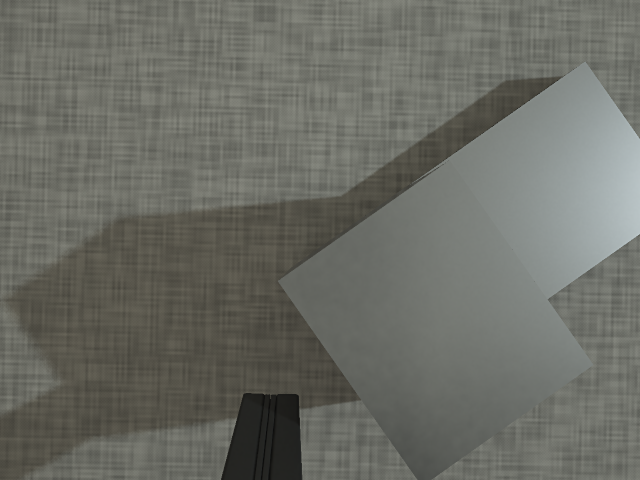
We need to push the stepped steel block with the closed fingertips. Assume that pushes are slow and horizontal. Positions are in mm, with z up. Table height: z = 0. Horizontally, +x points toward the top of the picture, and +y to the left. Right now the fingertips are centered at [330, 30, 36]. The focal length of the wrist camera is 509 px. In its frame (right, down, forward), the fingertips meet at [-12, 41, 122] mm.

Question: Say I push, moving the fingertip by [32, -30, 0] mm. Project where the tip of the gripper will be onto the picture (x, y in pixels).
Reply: [398, 275]

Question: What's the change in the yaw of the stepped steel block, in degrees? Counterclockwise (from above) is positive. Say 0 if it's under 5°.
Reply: -12

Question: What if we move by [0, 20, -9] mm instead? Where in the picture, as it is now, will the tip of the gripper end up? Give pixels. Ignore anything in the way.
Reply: [197, 398]

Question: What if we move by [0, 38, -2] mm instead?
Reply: [114, 408]

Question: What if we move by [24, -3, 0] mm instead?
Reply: [284, 311]

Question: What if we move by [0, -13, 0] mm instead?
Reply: [324, 411]
